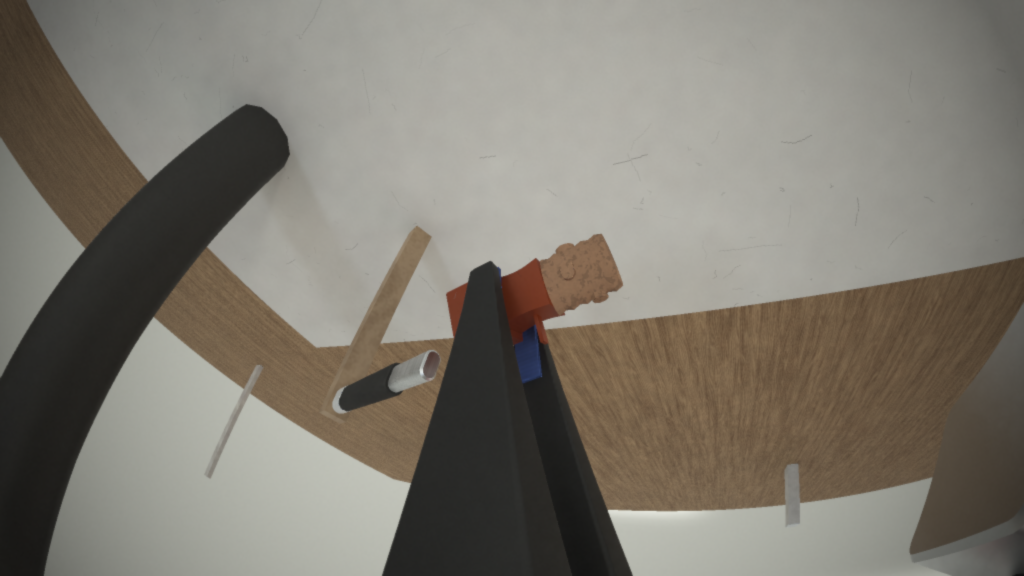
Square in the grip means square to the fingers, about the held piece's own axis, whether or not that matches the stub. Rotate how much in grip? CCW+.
-19°

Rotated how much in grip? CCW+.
+19°

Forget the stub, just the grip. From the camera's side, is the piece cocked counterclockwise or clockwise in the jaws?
counterclockwise

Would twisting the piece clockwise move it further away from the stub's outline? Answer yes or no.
No

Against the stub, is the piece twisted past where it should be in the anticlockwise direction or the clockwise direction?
anticlockwise

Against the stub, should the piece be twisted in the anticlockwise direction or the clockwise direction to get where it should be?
clockwise

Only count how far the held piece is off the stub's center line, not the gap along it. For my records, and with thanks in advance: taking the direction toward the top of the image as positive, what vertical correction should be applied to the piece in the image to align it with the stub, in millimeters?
-7.1 mm

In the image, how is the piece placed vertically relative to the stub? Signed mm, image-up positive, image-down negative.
+7.1 mm

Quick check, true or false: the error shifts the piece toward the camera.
False

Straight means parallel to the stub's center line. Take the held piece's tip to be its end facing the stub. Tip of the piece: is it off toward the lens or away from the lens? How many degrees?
Toward the lens, 22°

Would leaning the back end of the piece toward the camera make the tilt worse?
No
